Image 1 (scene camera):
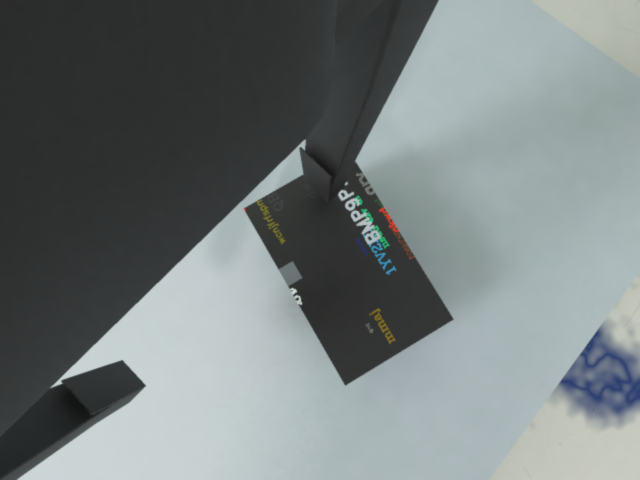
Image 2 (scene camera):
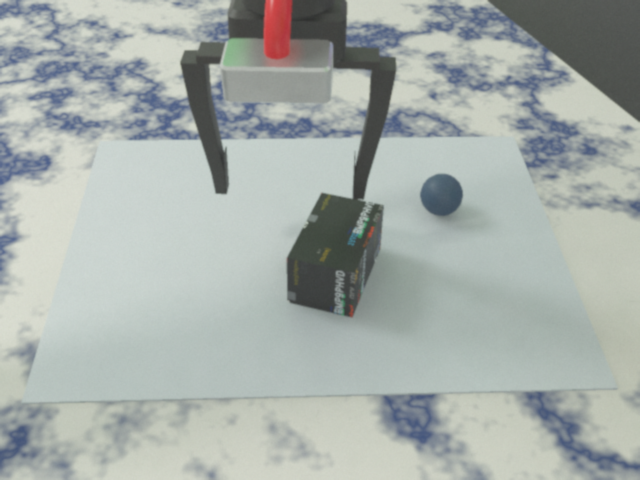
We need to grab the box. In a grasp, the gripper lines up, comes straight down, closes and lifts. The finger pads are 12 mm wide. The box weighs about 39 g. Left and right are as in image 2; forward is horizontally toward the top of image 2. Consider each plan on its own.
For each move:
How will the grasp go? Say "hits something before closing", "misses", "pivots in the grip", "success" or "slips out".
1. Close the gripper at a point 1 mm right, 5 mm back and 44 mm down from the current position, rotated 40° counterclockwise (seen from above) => slips out
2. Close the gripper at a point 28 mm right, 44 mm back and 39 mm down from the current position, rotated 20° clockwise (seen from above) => success
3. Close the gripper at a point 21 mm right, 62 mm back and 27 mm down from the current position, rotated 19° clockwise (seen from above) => success
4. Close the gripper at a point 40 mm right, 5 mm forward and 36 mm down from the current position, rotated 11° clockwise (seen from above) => success
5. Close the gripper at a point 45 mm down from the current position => hits something before closing
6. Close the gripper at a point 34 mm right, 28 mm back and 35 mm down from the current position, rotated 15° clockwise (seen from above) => success
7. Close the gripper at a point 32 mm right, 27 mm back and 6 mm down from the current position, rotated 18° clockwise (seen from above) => misses
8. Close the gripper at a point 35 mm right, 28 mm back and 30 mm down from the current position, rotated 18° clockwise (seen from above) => success
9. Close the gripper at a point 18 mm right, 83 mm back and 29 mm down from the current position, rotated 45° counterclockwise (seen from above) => hits something before closing
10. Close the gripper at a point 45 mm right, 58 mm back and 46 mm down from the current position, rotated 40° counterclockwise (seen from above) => slips out
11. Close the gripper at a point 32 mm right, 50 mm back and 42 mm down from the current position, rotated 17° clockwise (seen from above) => success
